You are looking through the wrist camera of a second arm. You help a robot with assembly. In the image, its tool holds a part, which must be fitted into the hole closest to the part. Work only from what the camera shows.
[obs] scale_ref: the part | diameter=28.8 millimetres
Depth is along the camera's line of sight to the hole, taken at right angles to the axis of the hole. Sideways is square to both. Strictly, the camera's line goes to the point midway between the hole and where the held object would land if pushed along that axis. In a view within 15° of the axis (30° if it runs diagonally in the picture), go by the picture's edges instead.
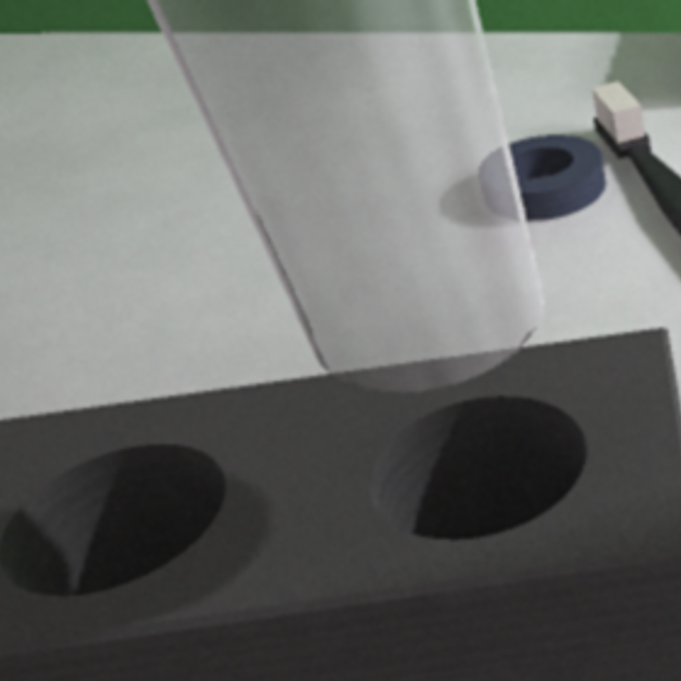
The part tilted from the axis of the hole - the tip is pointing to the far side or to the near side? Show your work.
Tip at [430, 323]
30 mm back along its center line: [342, 66]
If it were straight, that would be at [341, 60]
The difference has a component of 5.9 px to the near side
At about 3.65 px/mm, that's 5.9 / 3.65 = 1.6 mm
Its back end leans asin(1.6 / 30) = 3° that way, so its tip points to the far side
Answer: Far side

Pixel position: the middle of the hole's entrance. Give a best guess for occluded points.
[479, 463]

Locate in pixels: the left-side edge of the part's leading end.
[327, 351]

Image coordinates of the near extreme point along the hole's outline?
[502, 532]

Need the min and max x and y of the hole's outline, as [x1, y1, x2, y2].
[370, 396, 586, 539]

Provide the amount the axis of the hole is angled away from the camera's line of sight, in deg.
52

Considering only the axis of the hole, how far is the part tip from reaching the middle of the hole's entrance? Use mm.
22.3 mm

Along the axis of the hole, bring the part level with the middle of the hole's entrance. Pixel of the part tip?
[477, 461]
